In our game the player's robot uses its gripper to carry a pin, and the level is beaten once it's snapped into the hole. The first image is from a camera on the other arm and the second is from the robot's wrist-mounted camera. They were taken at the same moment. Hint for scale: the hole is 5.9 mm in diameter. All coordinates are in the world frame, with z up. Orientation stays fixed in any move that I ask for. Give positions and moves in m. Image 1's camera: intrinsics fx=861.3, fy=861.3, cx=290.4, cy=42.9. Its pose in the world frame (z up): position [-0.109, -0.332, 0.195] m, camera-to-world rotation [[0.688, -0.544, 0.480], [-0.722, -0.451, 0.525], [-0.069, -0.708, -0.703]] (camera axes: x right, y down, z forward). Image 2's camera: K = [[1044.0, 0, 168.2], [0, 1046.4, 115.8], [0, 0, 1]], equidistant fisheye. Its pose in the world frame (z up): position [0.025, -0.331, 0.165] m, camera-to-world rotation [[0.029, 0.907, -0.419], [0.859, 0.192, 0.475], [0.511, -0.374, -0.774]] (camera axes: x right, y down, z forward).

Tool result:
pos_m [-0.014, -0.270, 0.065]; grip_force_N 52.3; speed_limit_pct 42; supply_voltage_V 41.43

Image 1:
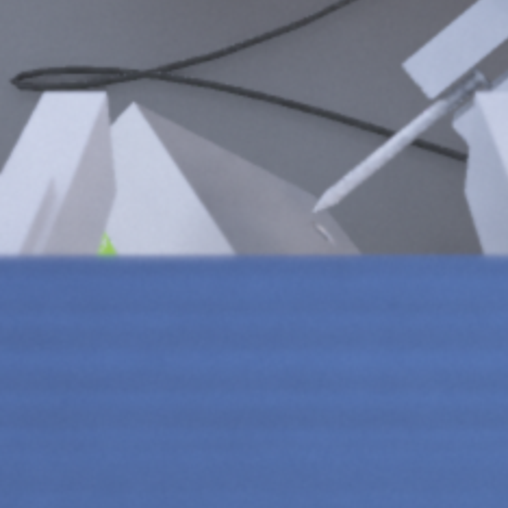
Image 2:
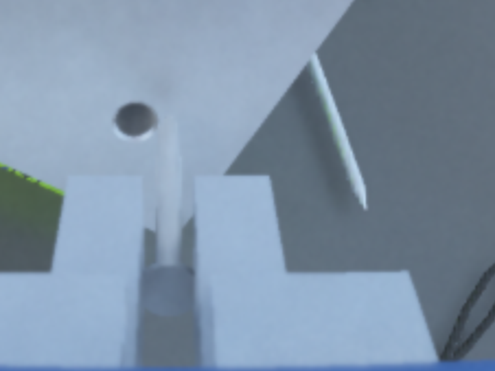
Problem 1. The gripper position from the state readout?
[-0.014, -0.270, 0.065]
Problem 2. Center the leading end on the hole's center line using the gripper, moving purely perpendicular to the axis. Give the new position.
[-0.013, -0.273, 0.061]
